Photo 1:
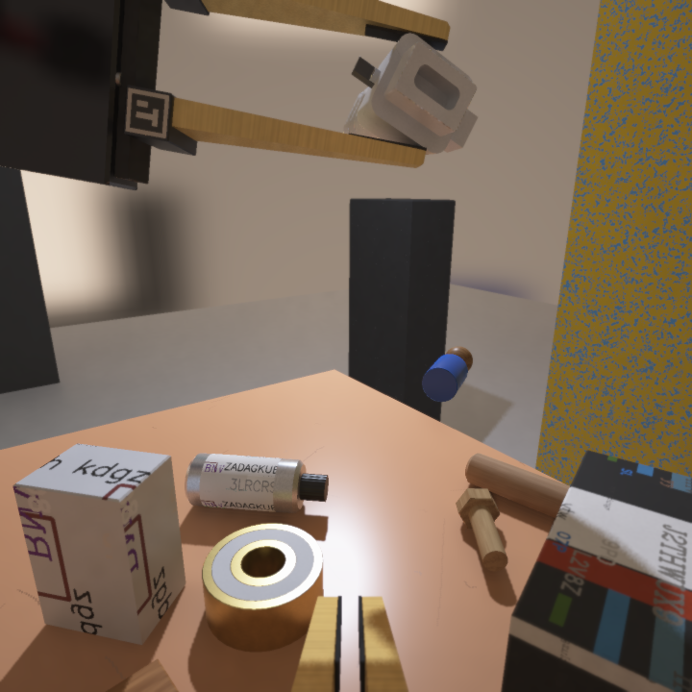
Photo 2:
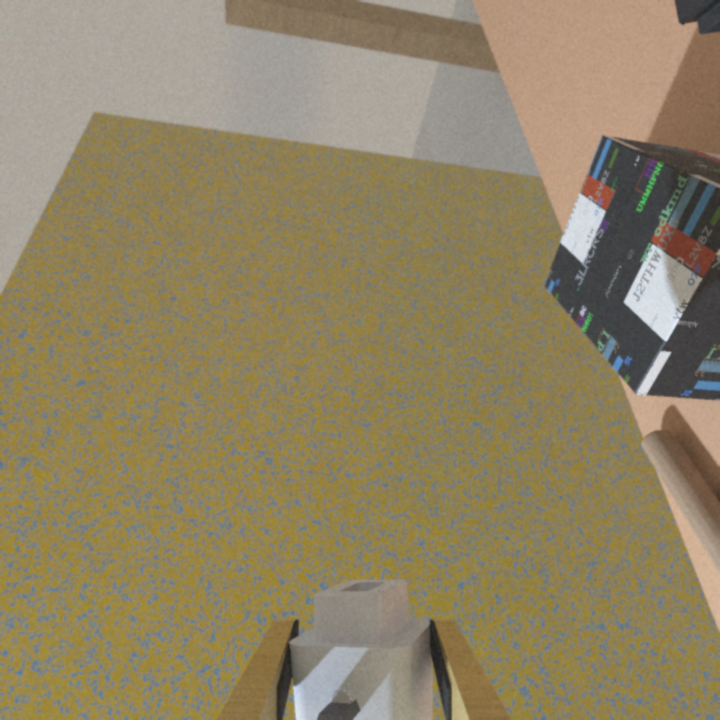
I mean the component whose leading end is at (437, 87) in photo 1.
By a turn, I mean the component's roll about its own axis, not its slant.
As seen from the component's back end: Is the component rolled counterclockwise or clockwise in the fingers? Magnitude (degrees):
Counterclockwise, 18°
